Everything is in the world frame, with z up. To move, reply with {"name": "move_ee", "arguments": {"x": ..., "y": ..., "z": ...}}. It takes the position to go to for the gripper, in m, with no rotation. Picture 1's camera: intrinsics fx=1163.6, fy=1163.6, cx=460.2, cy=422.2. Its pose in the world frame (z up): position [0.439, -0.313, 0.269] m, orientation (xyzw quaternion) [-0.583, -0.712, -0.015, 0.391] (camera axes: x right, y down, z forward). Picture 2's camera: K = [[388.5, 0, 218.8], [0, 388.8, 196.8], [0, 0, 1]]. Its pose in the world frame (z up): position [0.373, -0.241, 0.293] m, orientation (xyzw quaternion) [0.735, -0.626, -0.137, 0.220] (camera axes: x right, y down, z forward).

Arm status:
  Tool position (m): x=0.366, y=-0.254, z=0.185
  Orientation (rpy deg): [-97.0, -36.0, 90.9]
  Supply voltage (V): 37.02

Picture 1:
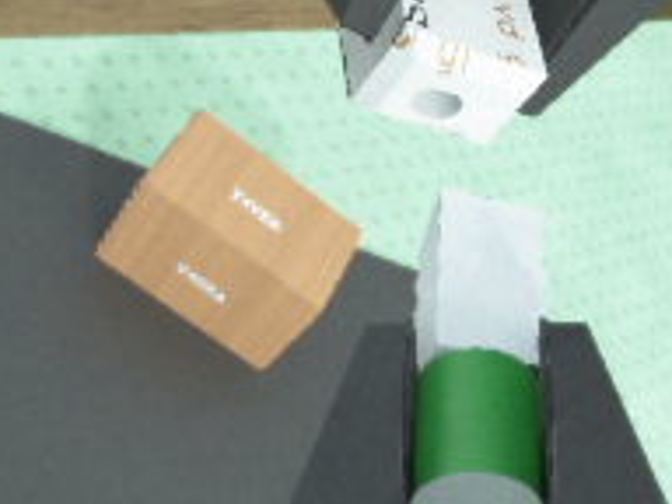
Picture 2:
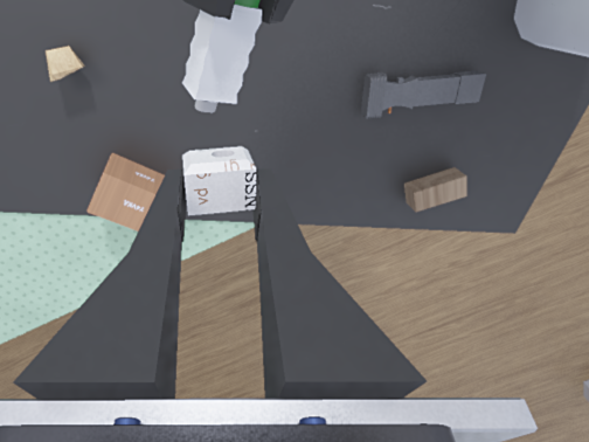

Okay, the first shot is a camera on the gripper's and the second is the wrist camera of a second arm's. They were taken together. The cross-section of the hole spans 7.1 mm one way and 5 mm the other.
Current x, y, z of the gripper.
x=0.366, y=-0.254, z=0.185
